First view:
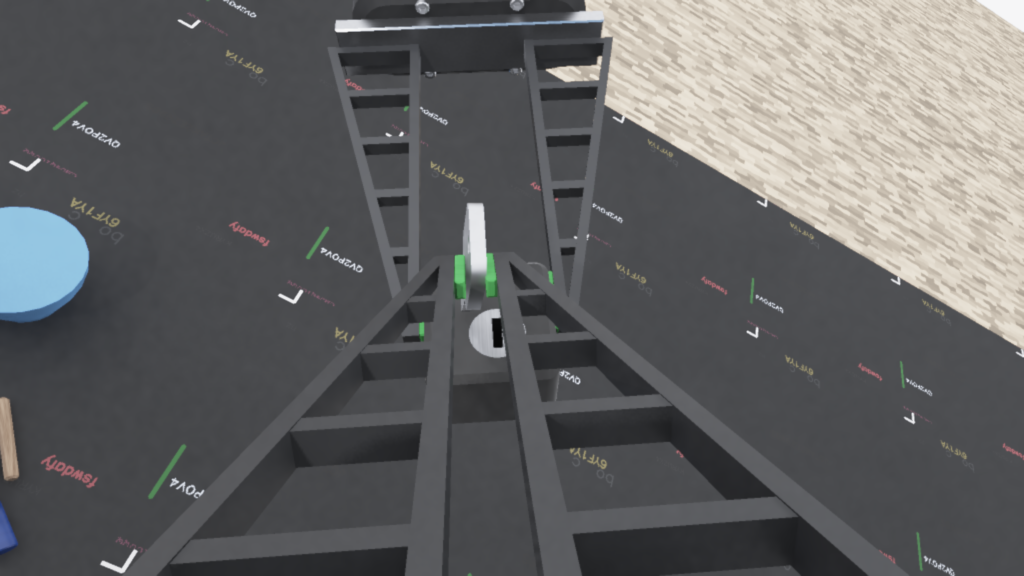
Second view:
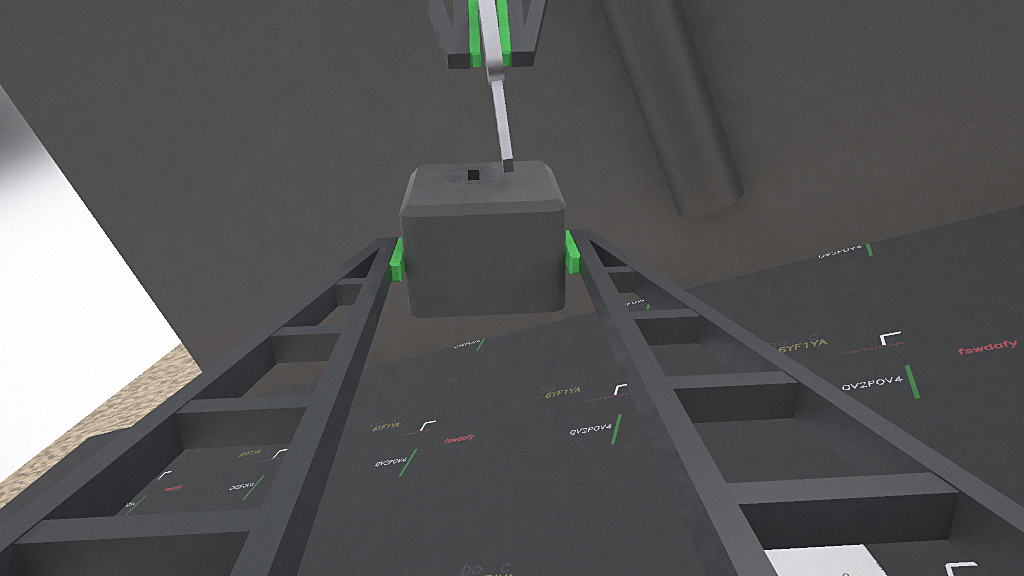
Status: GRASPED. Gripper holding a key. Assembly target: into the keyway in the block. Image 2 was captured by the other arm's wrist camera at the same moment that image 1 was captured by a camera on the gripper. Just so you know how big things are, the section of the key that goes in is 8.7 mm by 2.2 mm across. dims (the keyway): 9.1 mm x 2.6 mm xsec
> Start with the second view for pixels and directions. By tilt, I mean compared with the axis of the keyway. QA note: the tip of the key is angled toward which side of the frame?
Right
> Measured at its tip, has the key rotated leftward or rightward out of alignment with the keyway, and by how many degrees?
Rightward, 6°
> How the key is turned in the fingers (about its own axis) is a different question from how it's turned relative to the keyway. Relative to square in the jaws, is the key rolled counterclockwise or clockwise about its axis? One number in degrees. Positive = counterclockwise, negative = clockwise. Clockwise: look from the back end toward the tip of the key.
-1
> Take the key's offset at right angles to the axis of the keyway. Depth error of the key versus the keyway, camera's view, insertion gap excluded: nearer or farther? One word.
nearer
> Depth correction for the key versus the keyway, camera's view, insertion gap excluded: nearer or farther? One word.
farther
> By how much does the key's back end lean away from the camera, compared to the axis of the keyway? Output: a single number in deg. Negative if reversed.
12
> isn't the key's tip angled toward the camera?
yes
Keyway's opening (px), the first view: (497, 332)
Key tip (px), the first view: (465, 307)
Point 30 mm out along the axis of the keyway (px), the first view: (496, 261)
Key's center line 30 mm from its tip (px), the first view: (474, 255)
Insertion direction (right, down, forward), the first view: [0.00, 0.58, 0.82]
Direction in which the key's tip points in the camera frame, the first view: [-0.12, 0.40, 0.91]
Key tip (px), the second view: (508, 172)
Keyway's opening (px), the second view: (473, 175)
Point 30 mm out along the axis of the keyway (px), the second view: (466, 37)
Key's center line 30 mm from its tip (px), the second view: (489, 29)
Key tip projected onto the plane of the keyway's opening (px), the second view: (509, 181)
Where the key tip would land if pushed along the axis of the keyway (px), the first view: (465, 312)
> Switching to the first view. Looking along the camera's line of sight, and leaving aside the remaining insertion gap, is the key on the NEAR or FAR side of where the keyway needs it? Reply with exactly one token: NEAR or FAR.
FAR
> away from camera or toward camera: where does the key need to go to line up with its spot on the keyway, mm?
toward camera, 6.9 mm
